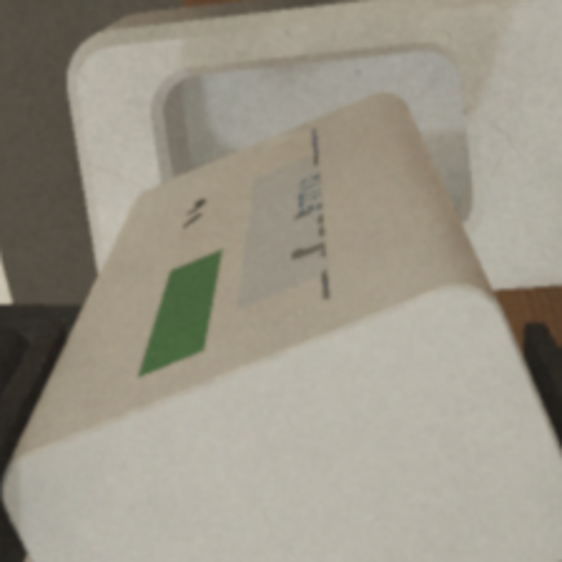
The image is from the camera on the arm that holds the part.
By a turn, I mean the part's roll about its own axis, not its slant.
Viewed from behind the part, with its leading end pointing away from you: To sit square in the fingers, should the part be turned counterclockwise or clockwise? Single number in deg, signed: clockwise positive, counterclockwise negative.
24

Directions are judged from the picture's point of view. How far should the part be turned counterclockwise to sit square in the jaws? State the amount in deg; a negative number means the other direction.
-24

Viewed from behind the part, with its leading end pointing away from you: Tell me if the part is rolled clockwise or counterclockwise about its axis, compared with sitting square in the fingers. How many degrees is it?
counterclockwise, 24 degrees
